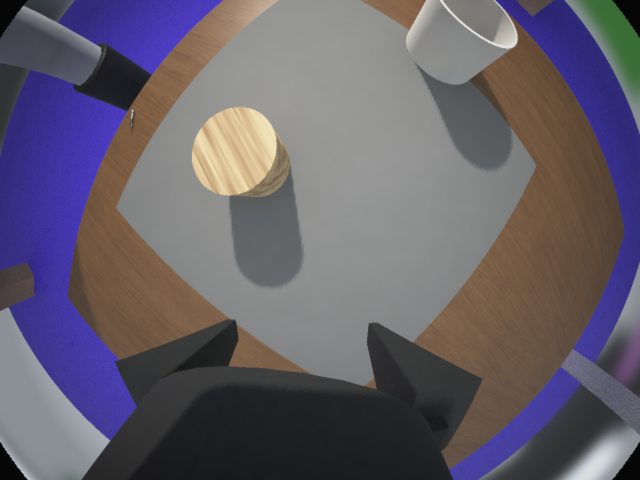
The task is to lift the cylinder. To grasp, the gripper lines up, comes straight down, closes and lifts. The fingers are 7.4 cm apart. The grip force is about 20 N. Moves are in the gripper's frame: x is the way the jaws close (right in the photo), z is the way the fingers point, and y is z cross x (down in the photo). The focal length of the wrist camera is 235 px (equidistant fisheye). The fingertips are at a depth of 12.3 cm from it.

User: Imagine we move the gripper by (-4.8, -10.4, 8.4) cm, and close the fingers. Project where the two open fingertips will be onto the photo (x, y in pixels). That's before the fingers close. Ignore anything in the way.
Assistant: (214, 167) and (295, 162)

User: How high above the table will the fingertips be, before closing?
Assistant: 2.4 cm

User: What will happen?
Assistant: It's held firmly, and lifts cleanly.
